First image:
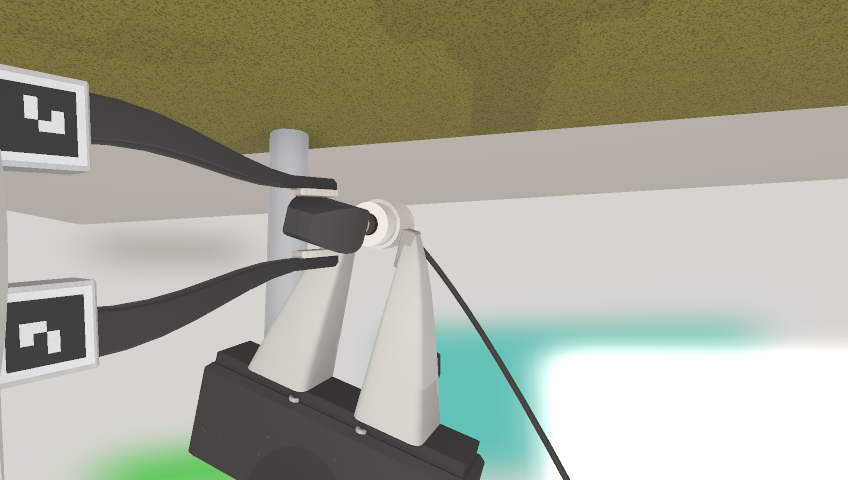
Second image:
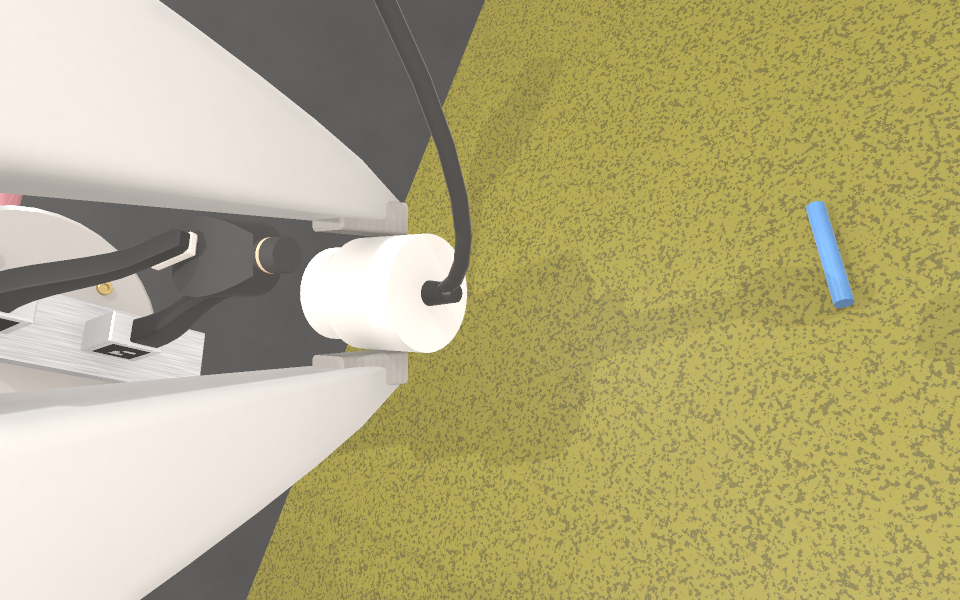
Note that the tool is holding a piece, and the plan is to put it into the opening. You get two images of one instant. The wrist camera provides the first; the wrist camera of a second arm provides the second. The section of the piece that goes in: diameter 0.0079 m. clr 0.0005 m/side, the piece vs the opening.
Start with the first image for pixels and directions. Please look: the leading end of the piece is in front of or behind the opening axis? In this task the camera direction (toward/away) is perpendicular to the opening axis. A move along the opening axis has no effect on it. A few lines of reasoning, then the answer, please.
The first image: tip at [365, 223], opening at [367, 224]
The second image: tip at [287, 254], opening at [337, 293]
Let g be the gap along the axis, d the offset away from the first image's camera, and s the offset downward in the first image
s ≈ -0.1 mm
In the first image it looks 0.9 mm out along the axis: 0.46 g + 0.89 d = 0.9
In the second image it looks 10.3 mm out along the axis: 0.65 g + 0.19 d + 0.73 s = 10.3
Solving: g = 18.5 mm, d = -8.5 mm
So: in front
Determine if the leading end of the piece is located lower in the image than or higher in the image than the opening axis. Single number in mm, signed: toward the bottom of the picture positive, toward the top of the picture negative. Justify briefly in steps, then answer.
Tip at [365, 223], opening at [367, 224]
Gap along the axis ≈ 18.5 mm
Pushed straight in, it lands at [387, 224]
Its miss has a component of 0.3 px toward the top of the picture
Scale that way ≈ 2.55 px/mm
Offset = 0.3 / 2.55 = 0.1 mm
So: -0.1
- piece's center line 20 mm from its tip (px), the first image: [336, 223]
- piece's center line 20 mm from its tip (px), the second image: [233, 257]
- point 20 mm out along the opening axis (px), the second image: [274, 293]
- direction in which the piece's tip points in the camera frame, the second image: [0.79, 0.00, -0.62]
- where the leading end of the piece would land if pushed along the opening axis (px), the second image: [346, 251]
